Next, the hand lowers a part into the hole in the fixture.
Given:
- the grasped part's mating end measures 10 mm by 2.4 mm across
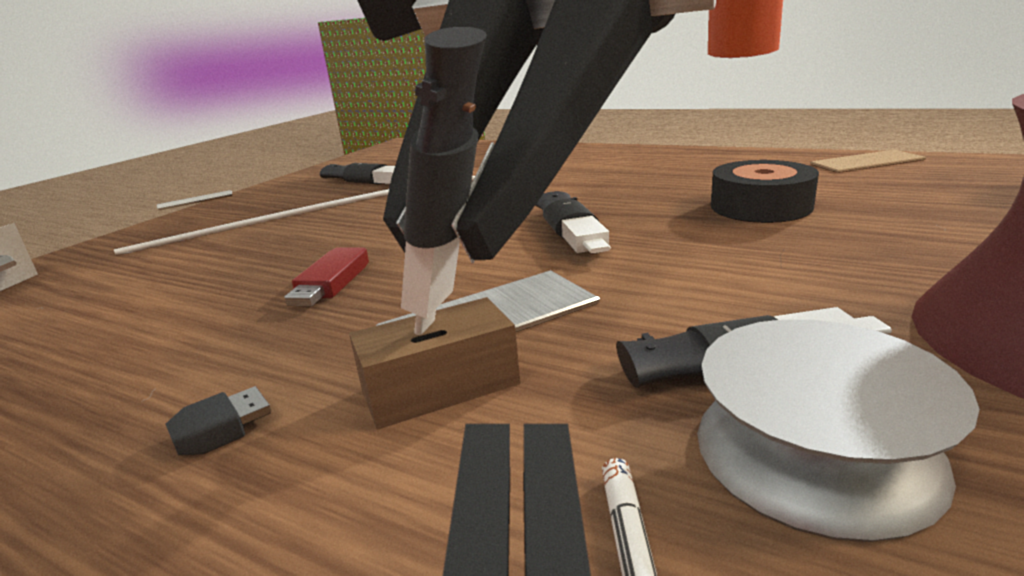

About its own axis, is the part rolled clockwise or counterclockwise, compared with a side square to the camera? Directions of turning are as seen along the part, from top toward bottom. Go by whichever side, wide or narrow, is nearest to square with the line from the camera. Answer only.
Clockwise
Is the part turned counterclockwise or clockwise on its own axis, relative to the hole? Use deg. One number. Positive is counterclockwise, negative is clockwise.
+43.6
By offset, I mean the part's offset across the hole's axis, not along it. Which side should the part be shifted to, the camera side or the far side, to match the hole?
The camera side, 4.0 mm.
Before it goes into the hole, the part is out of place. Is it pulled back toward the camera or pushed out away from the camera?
Pushed out
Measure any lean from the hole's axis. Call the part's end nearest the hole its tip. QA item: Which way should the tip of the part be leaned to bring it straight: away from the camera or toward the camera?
The tip should be leaned 14.6° toward the camera.
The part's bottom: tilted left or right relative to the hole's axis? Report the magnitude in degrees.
Left, 11.7°
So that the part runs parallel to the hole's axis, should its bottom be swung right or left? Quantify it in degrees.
Right, 11.7°
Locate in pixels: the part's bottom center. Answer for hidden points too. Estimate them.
(424, 326)
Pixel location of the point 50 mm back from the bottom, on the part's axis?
(440, 180)
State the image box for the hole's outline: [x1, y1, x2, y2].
[410, 329, 447, 342]
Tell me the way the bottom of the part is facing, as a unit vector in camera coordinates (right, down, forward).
[-0.17, 0.79, 0.59]
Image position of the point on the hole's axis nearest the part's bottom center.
(428, 331)
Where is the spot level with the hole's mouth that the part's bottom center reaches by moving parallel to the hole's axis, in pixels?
(425, 330)
